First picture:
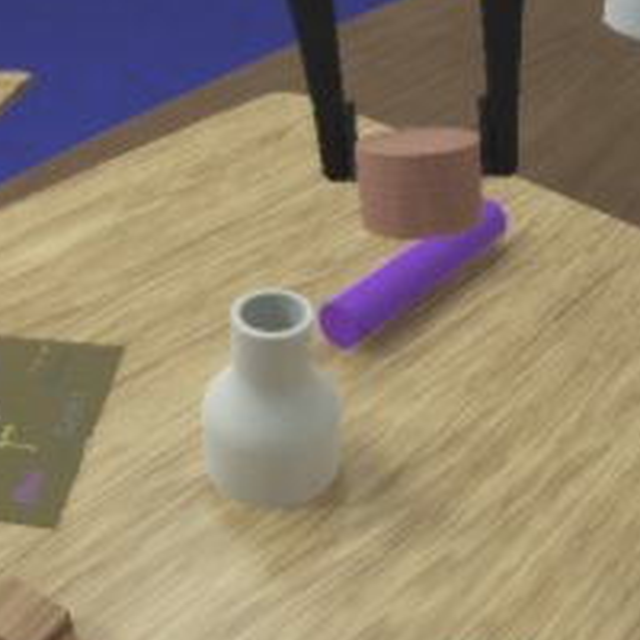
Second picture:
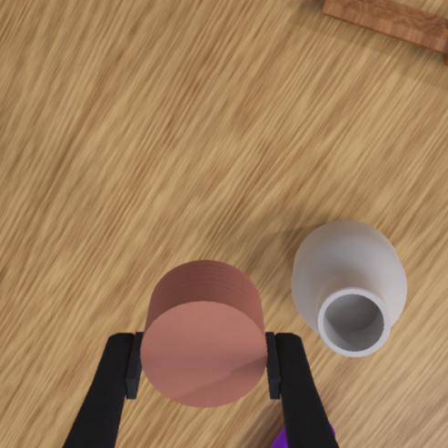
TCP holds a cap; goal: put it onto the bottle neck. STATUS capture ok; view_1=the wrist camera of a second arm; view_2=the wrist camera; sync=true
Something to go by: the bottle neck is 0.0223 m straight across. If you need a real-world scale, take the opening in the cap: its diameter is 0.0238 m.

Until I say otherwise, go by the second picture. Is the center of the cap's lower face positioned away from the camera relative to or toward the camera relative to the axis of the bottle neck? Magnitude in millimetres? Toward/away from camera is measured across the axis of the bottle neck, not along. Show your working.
The second picture: leading end at (205,309), bottle neck at (353,323)
The first picture: leading end at (422,221), bottle neck at (272,312)
Let g be the gap along the axis, d the offset away from the second picture's camera, and s the offset to the right in the second picture
s ≈ -39.5 mm
In the second picture it looks -6.4 mm out along the axis: 0.36 g + 0.9 d + 0.26 s = -6.4
In the first picture it looks 20.3 mm out along the axis: 0.81 g + 0.56 d + 0.19 s = 20.3
Solving: g = 43.3 mm, d = -13.0 mm
Answer: Toward, 13.0 mm

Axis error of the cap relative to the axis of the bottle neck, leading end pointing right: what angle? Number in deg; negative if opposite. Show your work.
Leading end at (205,309)
10 mm back along its center line: (204,333)
If it were straight, that would be at (197,324)
The difference has a component of 8.0 px right
At about 4.38 px/mm, that's 8.0 / 4.38 = 1.8 mm
Its tail end leans asin(1.8 / 10) = 10° that way, so its leading end points left
Answer: -10

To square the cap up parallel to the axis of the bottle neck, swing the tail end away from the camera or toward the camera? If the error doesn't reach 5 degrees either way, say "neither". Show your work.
Leading end at (205,309)
10 mm back along its center line: (204,333)
If it were straight, that would be at (197,324)
The difference has a component of 8.1 px away from the camera
At about 4.2 px/mm, that's 8.1 / 4.2 = 1.9 mm
Its tail end leans asin(1.9 / 10) = 11° that way, so its leading end points toward the camera
Answer: Toward
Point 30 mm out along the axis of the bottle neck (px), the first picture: (273,215)
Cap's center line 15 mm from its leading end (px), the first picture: (418,155)
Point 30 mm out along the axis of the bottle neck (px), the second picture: (359,366)
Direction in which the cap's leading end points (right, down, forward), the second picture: [0.00, -0.35, 0.94]
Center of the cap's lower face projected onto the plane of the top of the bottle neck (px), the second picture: (231,260)
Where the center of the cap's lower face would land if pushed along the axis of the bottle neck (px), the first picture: (405,372)

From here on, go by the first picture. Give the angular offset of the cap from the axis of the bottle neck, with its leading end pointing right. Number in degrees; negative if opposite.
+7
